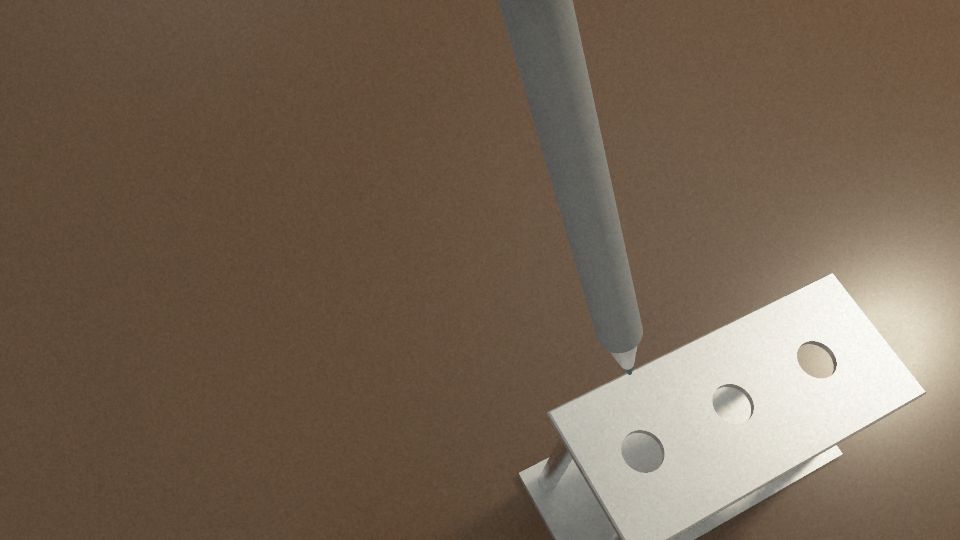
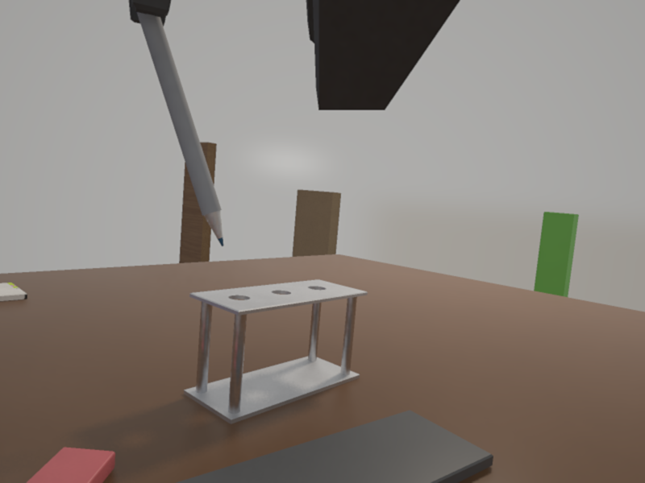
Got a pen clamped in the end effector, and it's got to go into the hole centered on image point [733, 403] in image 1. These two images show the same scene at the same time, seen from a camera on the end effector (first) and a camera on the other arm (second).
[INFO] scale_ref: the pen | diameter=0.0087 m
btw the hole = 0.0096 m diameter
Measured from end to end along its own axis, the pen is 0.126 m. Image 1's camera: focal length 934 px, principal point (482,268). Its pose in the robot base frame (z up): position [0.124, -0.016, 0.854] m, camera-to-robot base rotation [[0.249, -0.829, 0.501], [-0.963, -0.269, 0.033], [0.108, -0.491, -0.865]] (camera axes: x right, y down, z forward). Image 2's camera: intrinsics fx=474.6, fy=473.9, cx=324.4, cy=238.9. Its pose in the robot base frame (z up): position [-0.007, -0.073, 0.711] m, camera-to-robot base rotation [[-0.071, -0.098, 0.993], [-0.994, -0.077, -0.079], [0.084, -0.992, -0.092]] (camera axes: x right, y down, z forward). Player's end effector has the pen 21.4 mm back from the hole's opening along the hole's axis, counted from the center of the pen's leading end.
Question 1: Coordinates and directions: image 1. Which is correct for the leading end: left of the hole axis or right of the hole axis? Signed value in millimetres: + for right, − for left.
-29.4

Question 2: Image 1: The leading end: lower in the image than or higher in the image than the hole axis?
lower

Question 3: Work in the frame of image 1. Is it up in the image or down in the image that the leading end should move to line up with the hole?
up

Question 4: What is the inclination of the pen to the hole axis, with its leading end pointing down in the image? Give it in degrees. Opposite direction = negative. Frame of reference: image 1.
6

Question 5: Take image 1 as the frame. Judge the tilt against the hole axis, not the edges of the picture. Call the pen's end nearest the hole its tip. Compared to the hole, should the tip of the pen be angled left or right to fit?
Left.

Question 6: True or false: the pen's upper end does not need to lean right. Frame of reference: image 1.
false
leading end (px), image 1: (629,373)
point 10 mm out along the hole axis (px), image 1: (748,386)
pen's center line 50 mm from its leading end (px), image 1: (591,222)
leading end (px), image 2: (222,246)
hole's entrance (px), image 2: (281,292)
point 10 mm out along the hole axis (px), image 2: (282,271)
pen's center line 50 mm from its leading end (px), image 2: (188,138)
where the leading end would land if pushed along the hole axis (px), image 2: (219,293)
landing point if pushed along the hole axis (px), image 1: (606,411)

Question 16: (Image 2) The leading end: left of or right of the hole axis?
left

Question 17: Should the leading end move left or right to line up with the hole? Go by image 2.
right
